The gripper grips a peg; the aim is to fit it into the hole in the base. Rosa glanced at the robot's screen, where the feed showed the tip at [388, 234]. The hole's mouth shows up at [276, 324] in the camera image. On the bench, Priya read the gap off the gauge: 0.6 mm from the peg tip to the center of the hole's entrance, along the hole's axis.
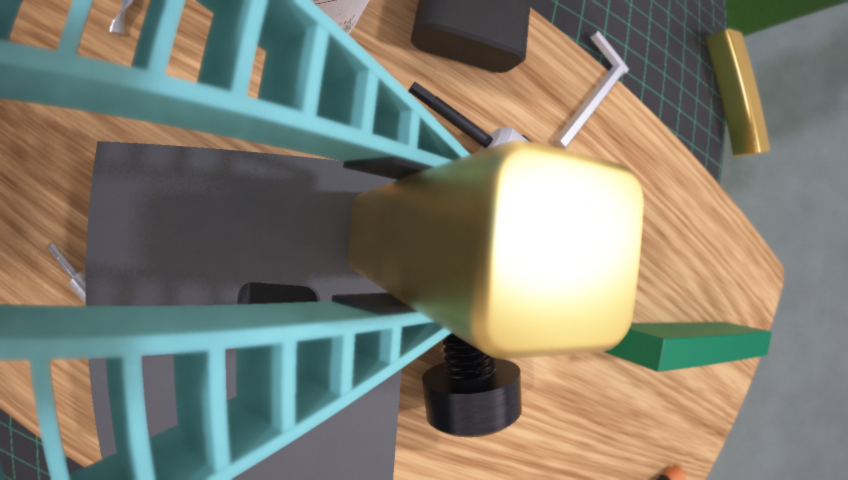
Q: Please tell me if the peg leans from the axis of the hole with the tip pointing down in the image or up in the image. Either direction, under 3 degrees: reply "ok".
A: ok

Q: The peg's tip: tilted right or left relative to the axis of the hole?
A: Left

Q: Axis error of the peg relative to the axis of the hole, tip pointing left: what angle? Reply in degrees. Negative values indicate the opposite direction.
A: 1.9

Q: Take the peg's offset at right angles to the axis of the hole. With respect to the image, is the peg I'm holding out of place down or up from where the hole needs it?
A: up

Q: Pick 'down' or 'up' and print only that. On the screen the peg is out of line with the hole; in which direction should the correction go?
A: down

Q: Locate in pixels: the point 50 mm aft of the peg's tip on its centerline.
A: [455, 242]

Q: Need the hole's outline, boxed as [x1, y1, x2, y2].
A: [236, 281, 318, 365]

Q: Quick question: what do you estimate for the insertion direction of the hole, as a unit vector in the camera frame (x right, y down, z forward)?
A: [-0.30, -0.02, 0.95]

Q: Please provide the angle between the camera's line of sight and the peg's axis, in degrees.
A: 14.1 degrees

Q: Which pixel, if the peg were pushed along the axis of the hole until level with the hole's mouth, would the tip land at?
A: [387, 234]

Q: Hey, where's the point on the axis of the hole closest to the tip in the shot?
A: [276, 325]
